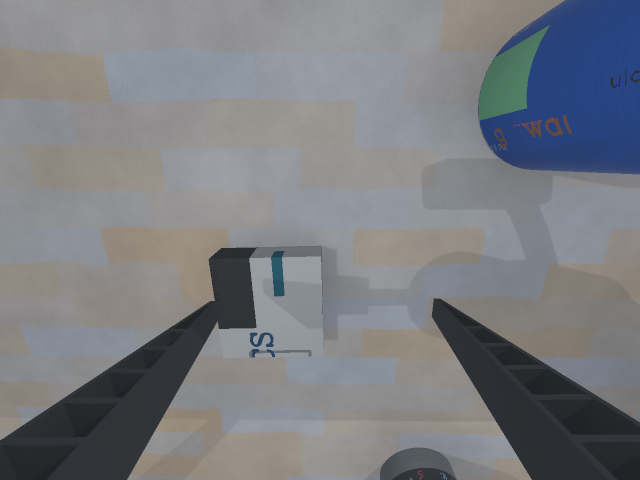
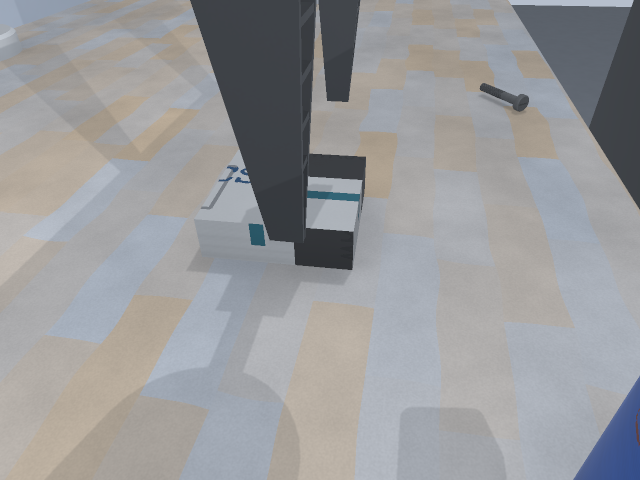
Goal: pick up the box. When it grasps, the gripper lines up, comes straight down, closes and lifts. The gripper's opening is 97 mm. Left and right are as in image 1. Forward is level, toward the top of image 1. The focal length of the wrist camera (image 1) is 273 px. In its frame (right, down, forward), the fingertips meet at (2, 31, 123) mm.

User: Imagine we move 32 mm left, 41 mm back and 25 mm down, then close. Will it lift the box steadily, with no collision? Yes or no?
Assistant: No
